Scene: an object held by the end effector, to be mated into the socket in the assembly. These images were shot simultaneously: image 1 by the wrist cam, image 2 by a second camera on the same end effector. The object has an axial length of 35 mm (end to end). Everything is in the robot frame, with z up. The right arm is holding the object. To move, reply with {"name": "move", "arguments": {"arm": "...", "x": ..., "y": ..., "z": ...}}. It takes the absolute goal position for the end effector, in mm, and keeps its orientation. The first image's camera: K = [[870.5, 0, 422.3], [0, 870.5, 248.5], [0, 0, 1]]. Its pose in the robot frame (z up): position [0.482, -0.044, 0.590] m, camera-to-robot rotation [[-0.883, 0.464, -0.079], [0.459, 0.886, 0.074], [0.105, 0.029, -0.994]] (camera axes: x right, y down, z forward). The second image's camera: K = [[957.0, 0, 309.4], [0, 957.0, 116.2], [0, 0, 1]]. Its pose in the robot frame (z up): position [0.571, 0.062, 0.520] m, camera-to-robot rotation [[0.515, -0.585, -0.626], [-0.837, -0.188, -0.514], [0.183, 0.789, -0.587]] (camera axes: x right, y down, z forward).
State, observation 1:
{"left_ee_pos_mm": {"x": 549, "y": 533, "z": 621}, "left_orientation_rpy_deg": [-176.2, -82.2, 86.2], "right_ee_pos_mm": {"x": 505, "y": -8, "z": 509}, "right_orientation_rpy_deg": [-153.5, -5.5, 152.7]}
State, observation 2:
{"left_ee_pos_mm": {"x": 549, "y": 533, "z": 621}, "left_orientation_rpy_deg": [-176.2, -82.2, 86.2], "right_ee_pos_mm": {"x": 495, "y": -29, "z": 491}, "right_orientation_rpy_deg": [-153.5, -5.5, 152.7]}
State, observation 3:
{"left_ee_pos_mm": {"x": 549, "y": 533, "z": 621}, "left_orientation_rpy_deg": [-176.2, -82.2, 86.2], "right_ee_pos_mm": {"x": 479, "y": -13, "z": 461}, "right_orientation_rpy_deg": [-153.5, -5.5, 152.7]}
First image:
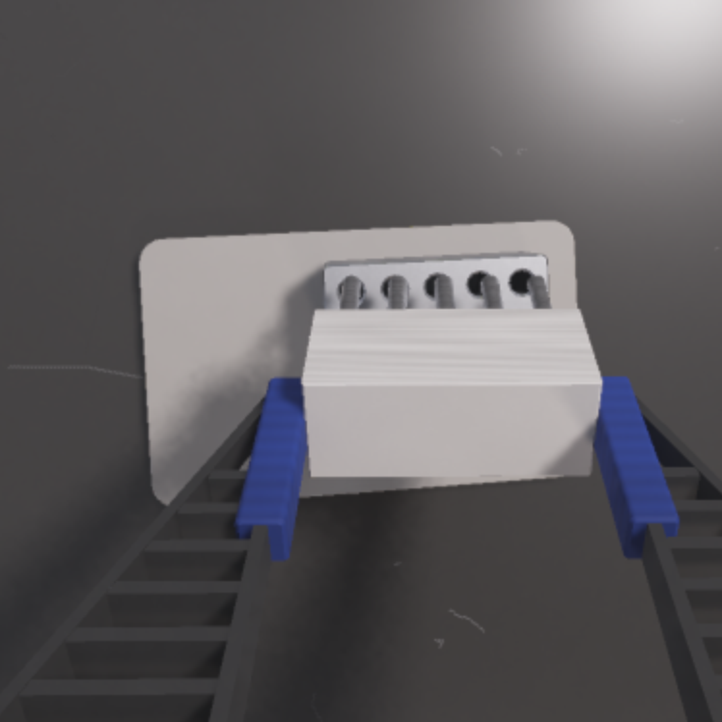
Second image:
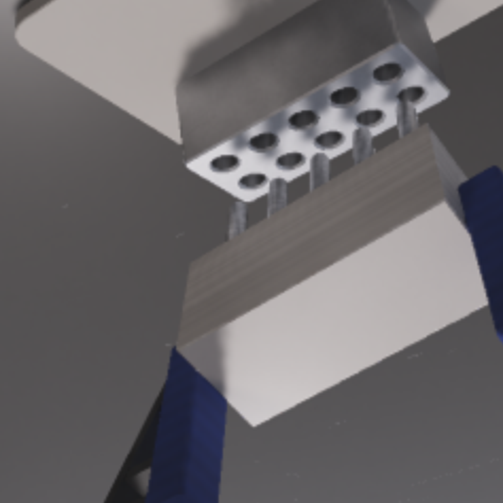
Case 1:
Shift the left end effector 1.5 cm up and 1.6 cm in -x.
{"name": "move", "arguments": {"arm": "left", "x": 533, "y": 533, "z": 636}}
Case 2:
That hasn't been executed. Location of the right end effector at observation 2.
{"x": 495, "y": -29, "z": 491}
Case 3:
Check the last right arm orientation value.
[-153.5, -5.5, 152.7]
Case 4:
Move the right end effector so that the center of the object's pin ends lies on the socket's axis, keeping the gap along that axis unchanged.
{"name": "move", "arguments": {"arm": "right", "x": 480, "y": -11, "z": 461}}
